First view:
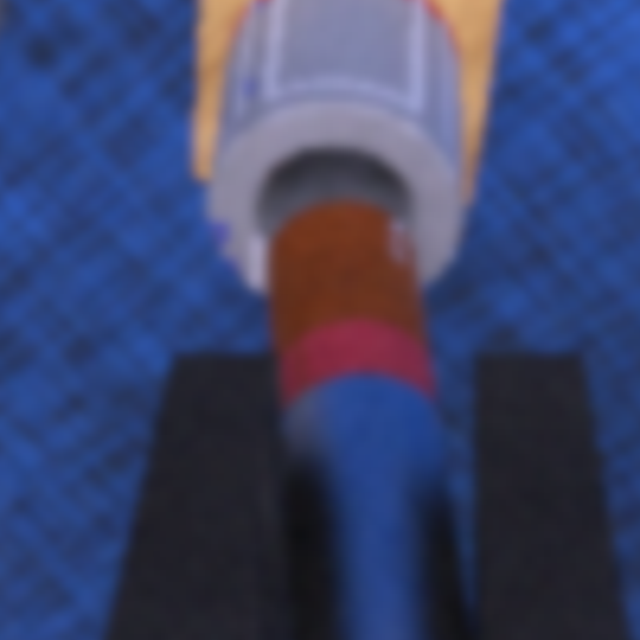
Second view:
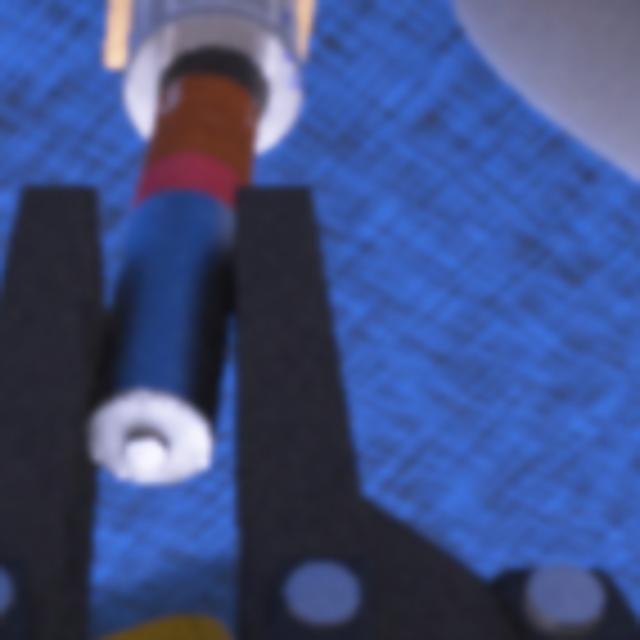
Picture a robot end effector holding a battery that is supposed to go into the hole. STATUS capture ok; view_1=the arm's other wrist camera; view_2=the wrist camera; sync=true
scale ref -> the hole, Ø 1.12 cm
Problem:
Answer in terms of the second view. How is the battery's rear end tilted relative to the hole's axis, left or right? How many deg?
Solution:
6° left
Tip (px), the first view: x=340, y=258
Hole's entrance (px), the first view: x=335, y=215
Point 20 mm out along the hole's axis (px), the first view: x=324, y=396
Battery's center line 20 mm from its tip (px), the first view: x=361, y=451
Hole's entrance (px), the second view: x=213, y=94
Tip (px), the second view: x=208, y=116
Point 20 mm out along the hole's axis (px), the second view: x=212, y=222
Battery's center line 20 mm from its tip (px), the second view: x=184, y=245
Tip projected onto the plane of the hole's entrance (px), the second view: x=208, y=90
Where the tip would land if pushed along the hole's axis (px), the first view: x=342, y=221
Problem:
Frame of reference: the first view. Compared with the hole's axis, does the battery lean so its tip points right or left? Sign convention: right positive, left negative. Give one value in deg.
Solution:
-6
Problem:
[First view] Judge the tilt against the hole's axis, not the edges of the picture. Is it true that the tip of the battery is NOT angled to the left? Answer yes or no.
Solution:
no
